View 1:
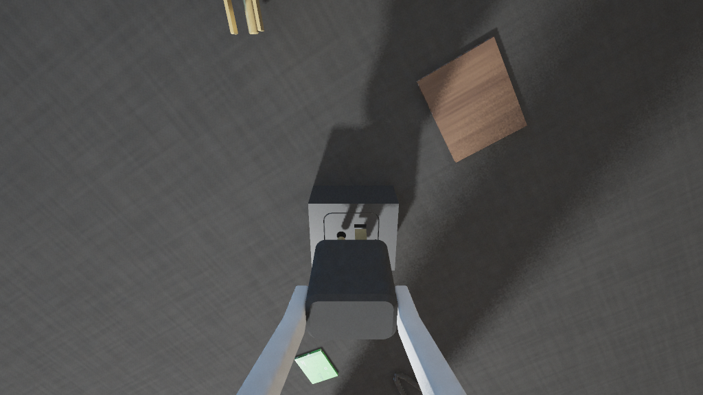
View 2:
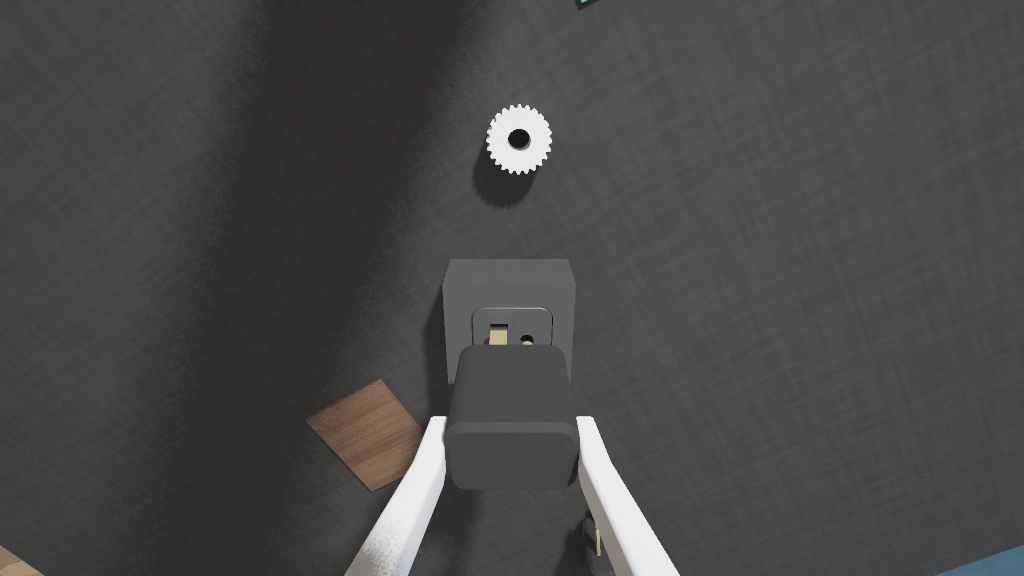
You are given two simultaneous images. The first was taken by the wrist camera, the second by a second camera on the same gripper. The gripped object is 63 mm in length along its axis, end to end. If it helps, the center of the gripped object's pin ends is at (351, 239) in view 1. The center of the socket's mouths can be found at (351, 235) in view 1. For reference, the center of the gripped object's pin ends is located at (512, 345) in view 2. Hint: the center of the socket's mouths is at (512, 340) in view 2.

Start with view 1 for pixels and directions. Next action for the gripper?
It's lined up and straight, so guide it straight in.
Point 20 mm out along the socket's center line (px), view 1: (351, 254)
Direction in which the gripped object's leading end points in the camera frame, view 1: [0.00, -0.40, 0.92]
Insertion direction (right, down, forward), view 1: [0.00, -0.40, 0.92]
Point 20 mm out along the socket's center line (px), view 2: (512, 368)
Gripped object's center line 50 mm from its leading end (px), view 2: (512, 430)
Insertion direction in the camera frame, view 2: [0.00, -0.39, 0.92]
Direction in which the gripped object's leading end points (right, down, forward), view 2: [0.00, -0.39, 0.92]
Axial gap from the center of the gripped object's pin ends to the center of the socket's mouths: 4.4 mm
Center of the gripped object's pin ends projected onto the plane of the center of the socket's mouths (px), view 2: (512, 340)
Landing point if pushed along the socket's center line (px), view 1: (351, 235)
